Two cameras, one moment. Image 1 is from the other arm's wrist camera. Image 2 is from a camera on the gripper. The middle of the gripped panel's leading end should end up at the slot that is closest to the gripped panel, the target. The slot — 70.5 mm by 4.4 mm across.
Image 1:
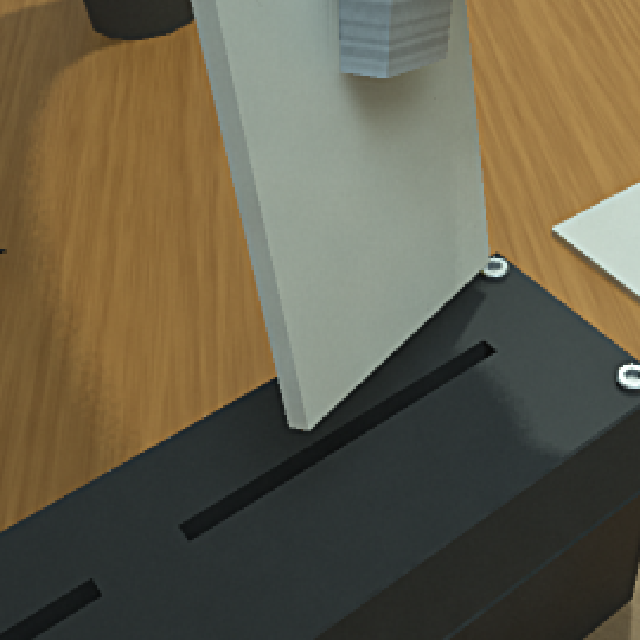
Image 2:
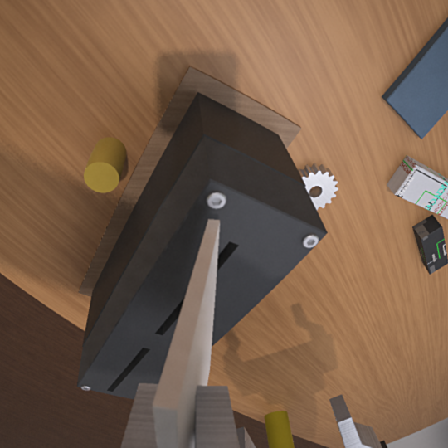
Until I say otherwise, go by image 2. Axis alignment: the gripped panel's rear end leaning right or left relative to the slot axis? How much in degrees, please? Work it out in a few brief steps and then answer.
Leading end at [209, 304]
50 mm back along its center line: [187, 413]
If it were straight, that would be at [221, 434]
The difference has a component of 31.1 px left
At about 3.57 px/mm, that's 31.1 / 3.57 = 8.7 mm
Its rear end leans asin(8.7 / 50) = 10° that way, so its leading end points right
Answer: 10° left
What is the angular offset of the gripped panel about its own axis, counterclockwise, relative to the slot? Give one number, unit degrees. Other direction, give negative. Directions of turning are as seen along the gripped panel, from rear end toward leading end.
28
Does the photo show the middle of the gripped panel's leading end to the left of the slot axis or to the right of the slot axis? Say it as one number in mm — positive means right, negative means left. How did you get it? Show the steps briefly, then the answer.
Leading end at [209, 304], slot at [190, 296]
Gap along the axis ≈ 16.0 mm
Pushed straight in, it lands at [206, 273]
Its miss has a component of 17.2 px right
Scale that way ≈ 2.37 px/mm
Offset = 17.2 / 2.37 = 7.3 mm
Answer: 7.3
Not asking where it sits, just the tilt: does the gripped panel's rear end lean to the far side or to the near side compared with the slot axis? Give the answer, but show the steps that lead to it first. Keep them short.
If it were straight, the gripped panel would be seen about 53° from end-on
It's seen about 37° from end-on
Its rear end leans 53 - 37 = 16° to the near side, so its leading end points to the far side
Answer: Near side
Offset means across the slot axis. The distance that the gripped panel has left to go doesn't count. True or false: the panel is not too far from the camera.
True
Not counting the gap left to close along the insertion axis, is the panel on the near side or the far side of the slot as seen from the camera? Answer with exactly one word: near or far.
near
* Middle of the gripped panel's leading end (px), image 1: [405, 332]
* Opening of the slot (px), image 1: [349, 432]
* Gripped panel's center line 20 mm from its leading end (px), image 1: [390, 230]
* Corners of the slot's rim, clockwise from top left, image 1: [177, 525], [483, 339], [497, 351], [189, 542]
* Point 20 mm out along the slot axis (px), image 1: [333, 361]
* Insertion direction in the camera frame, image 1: [0.04, 0.66, 0.75]
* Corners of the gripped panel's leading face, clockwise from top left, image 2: [208, 218], [220, 219], [209, 368], [201, 367]
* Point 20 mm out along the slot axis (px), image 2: [192, 334]
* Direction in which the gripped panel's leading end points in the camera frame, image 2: [0.12, -0.39, 0.91]
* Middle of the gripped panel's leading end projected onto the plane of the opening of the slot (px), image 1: [412, 388]
